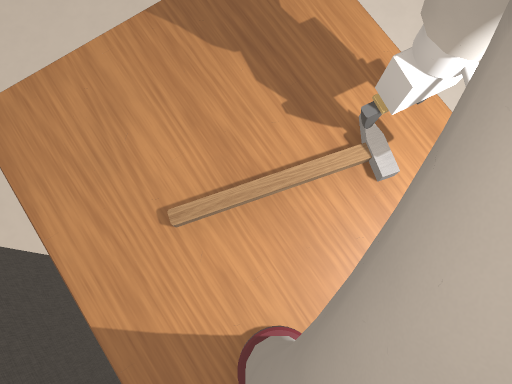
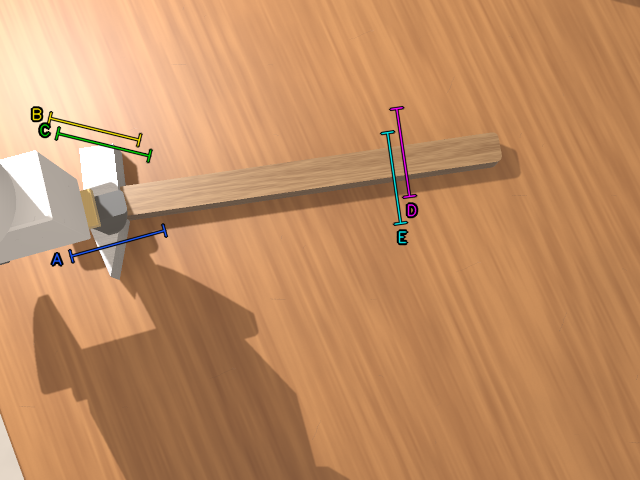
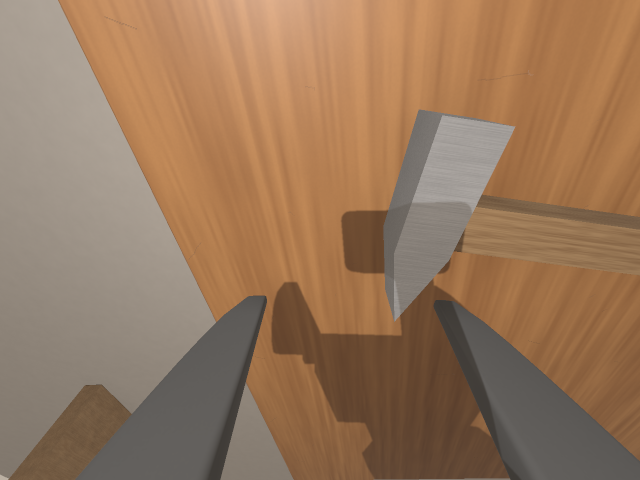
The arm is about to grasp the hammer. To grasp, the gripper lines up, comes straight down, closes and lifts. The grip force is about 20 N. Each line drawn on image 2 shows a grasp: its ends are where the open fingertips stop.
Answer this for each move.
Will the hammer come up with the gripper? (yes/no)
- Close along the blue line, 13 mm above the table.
yes
